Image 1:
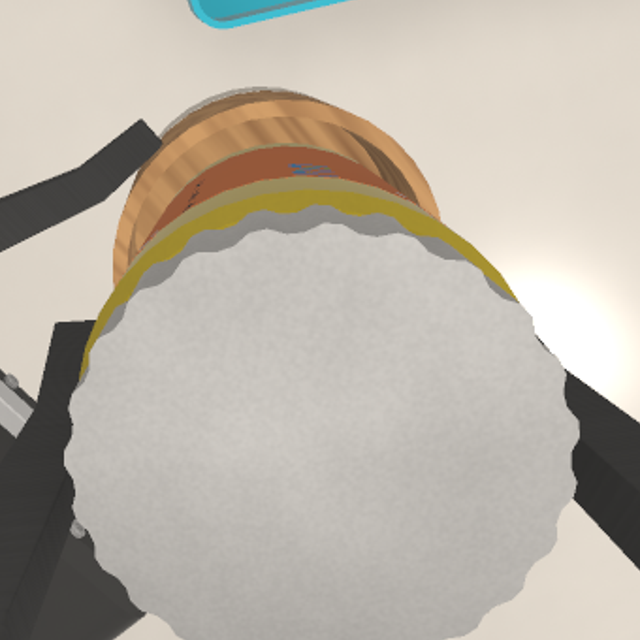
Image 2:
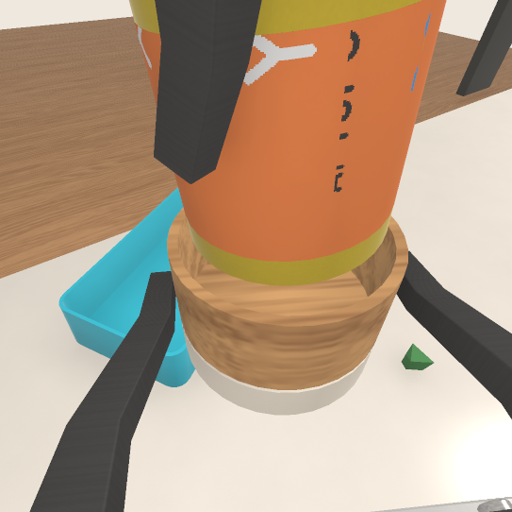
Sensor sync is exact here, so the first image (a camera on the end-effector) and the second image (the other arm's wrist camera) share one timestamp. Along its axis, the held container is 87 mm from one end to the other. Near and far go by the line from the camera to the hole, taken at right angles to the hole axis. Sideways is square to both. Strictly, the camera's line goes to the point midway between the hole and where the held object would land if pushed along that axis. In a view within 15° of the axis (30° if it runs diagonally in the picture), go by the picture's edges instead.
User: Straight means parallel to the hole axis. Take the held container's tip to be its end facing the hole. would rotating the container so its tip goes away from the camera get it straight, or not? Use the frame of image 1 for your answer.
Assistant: no
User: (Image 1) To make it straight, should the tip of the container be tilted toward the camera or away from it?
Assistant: The tip should be tilted 4° toward the camera.
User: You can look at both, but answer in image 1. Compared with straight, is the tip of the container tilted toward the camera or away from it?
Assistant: The tip is tilted 4° away from the camera.
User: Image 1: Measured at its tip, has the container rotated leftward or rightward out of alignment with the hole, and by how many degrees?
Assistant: Rightward, 3°
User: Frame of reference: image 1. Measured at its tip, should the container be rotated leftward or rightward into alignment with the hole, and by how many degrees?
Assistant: Leftward, 3°
